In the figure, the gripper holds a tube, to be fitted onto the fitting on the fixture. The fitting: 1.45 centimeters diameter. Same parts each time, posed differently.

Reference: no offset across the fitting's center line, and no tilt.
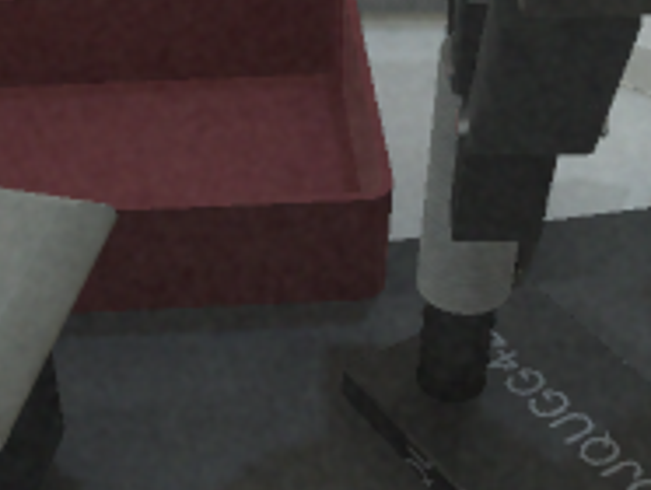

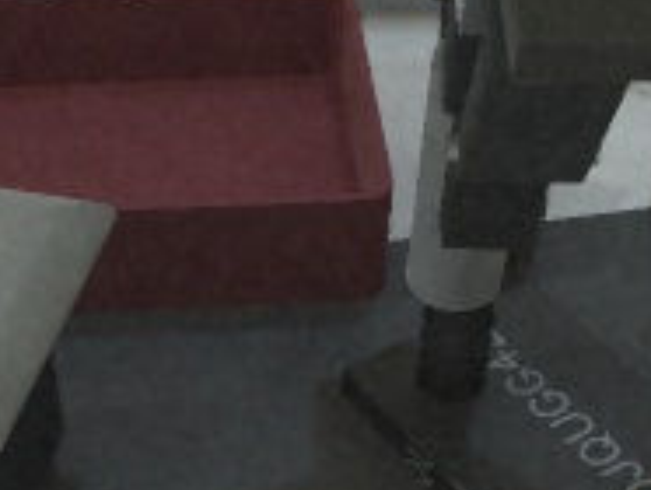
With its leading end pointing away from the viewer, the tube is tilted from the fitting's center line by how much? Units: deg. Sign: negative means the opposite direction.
5
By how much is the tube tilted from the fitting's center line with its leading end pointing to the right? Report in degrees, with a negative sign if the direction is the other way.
-1

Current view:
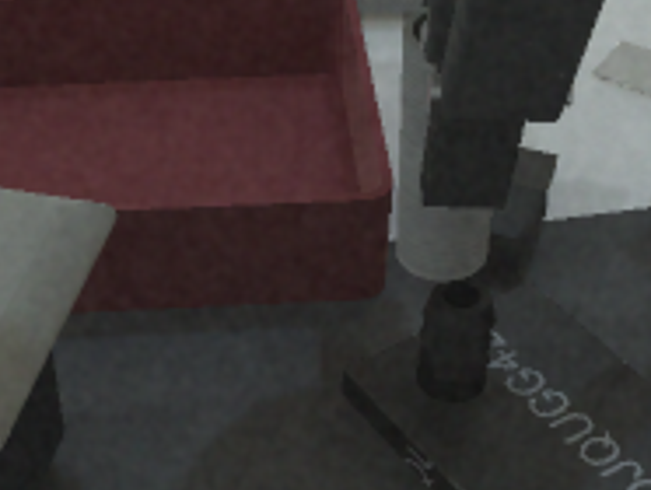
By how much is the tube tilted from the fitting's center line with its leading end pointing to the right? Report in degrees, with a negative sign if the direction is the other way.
2

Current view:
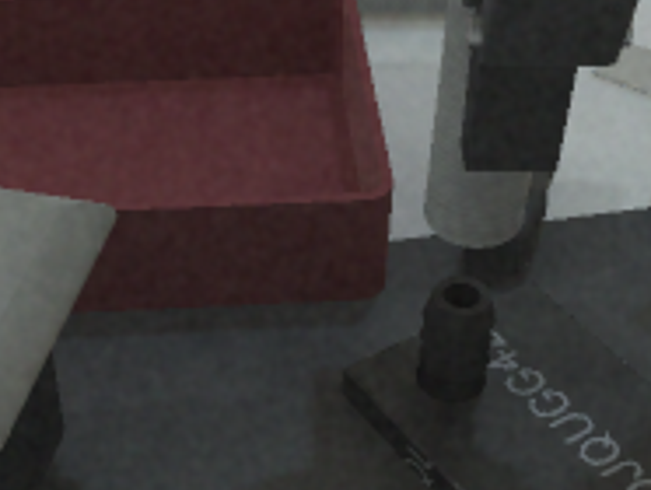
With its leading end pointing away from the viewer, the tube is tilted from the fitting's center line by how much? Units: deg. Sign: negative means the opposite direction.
4
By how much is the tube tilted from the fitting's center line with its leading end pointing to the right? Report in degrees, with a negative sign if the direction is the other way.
-1

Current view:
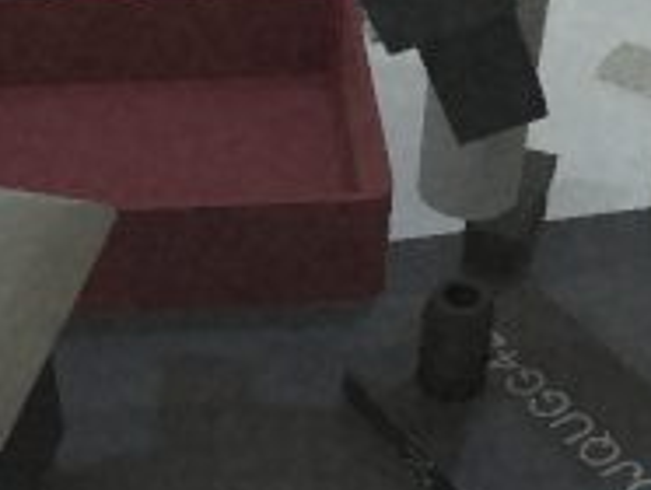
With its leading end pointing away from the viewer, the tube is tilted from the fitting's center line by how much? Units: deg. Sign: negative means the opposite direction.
0
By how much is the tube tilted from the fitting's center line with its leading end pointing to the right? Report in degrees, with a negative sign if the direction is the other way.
0

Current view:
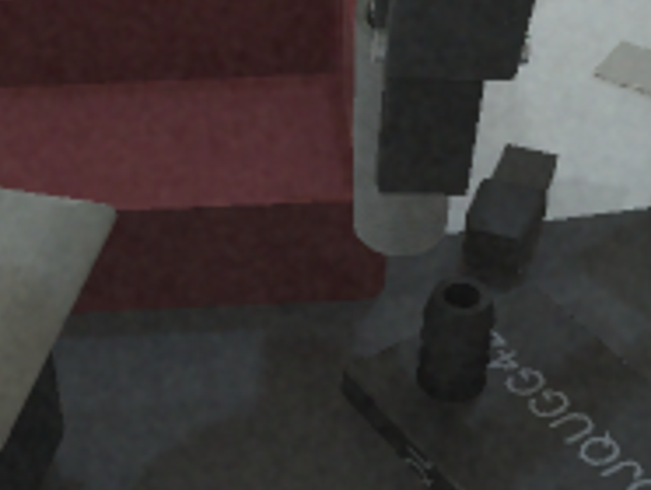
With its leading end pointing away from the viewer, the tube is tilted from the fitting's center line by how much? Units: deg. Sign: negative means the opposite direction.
9
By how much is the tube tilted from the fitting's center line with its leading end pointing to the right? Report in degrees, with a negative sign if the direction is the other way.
1

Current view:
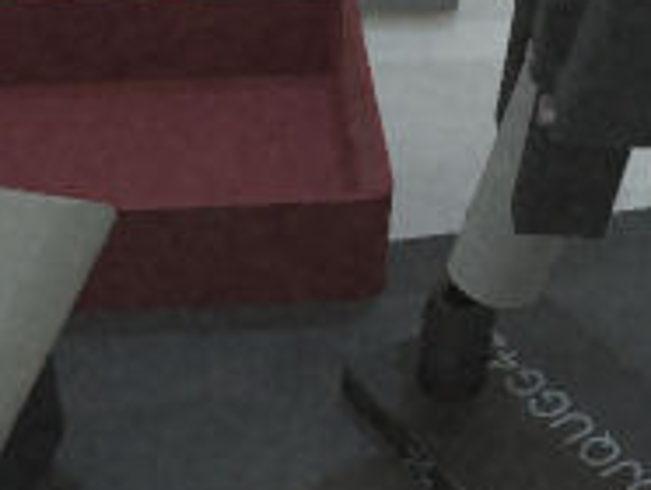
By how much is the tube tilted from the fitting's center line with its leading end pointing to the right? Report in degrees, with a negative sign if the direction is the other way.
-11

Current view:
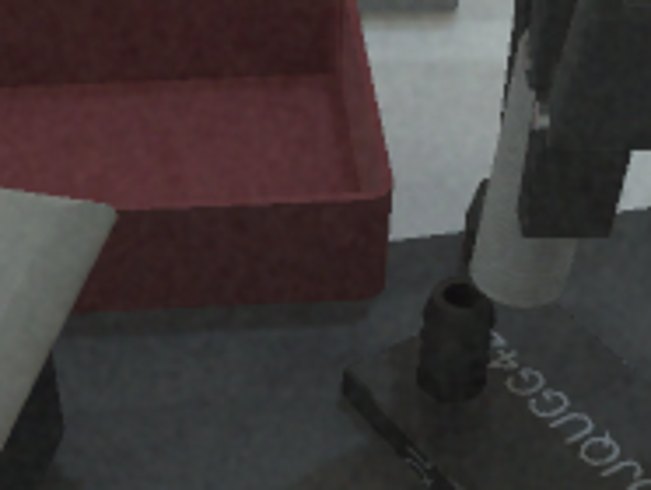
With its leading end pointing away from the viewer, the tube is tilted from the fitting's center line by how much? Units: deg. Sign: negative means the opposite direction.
2
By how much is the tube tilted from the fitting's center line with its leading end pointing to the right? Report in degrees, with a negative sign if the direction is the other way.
-3
